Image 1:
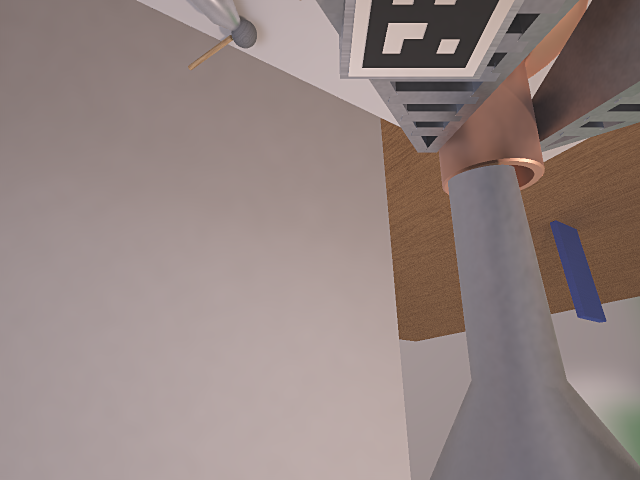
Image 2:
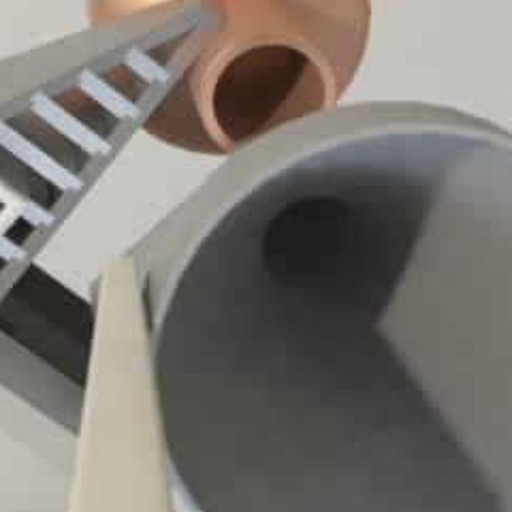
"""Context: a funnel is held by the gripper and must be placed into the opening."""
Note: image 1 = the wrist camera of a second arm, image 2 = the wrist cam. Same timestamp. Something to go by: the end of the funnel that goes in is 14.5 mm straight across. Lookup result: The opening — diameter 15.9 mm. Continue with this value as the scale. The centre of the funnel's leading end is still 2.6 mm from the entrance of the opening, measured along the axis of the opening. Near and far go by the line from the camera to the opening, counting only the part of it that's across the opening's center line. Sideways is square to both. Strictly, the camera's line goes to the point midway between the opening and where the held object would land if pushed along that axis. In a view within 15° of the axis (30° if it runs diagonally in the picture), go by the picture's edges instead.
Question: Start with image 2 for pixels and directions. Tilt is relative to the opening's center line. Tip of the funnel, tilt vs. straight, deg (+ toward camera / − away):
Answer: -7.5°
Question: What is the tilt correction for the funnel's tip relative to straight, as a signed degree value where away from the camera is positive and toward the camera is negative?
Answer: -7.5°
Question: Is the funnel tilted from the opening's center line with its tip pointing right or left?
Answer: left
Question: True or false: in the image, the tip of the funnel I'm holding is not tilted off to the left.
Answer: False
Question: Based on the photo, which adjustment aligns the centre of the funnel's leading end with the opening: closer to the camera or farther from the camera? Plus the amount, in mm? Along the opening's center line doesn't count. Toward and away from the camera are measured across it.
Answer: closer, 8.9 mm
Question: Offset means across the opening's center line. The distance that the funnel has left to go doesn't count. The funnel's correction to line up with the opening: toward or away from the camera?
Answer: Toward
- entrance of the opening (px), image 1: [491, 182]
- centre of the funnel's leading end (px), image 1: [480, 176]
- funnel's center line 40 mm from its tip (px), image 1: [520, 402]
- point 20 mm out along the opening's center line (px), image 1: [504, 276]
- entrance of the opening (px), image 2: [268, 98]
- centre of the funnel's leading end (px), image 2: [264, 173]
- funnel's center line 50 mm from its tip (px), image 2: [342, 287]
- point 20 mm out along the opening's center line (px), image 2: [295, 150]
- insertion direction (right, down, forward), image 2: [-0.01, -0.40, 0.92]
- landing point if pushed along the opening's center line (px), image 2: [261, 166]
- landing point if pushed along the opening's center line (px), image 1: [478, 164]
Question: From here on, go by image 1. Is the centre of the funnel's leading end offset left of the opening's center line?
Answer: yes
